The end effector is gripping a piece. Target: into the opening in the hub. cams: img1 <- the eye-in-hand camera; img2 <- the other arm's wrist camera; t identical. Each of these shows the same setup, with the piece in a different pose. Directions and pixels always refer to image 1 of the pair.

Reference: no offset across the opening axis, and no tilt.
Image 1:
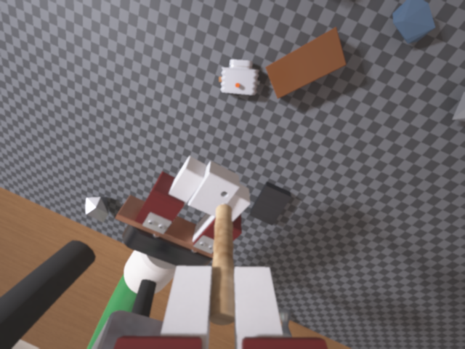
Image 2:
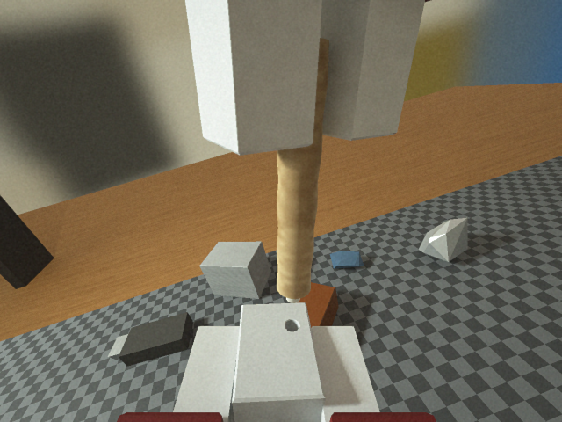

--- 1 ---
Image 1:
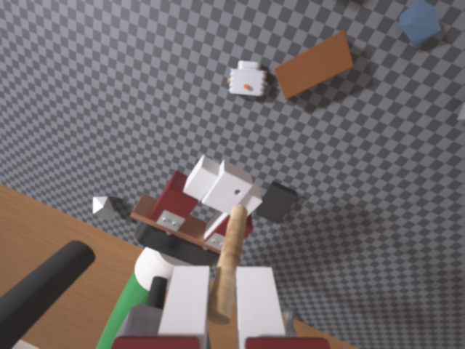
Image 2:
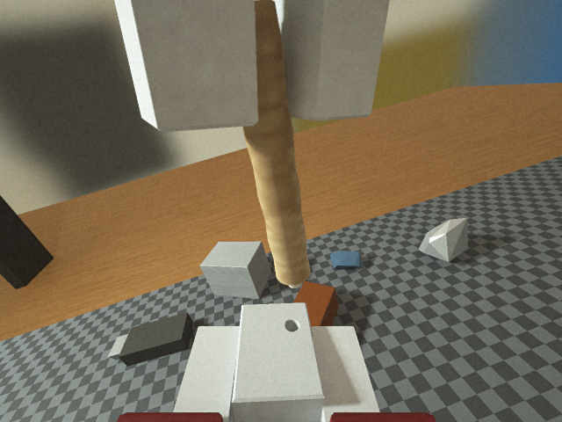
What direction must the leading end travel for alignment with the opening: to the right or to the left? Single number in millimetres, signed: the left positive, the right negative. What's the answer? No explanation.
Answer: 1.1
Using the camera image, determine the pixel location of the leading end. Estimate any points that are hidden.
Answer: (240, 207)
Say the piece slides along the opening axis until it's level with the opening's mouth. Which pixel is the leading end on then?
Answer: (239, 191)

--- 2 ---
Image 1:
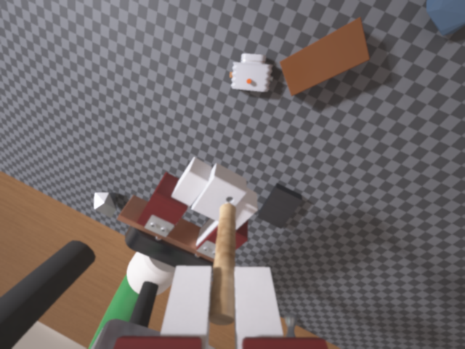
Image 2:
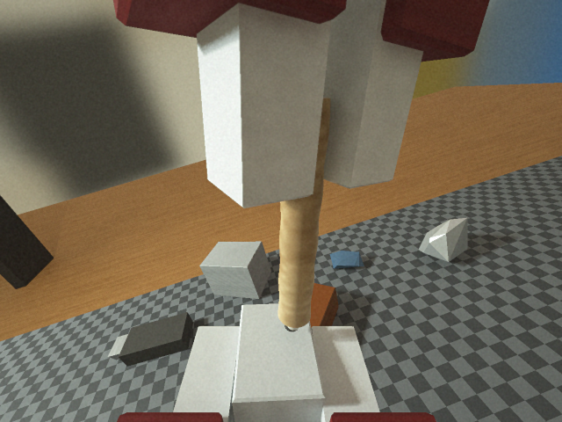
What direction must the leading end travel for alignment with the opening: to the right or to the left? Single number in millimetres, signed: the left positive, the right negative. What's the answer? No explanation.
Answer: -0.7
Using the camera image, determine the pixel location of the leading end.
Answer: (228, 204)
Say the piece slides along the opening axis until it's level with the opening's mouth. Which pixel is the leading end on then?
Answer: (228, 201)

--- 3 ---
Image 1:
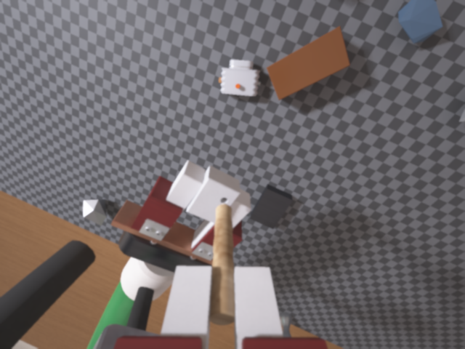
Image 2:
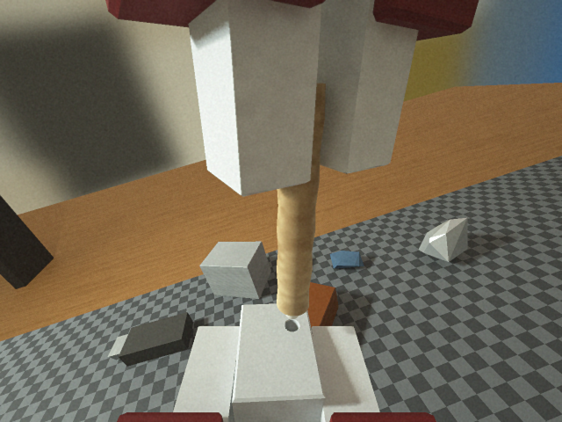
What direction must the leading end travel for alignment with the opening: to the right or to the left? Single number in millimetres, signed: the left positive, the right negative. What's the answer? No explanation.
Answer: 0.0
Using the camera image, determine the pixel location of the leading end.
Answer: (224, 205)
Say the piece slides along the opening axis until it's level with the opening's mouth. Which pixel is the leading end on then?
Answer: (224, 200)
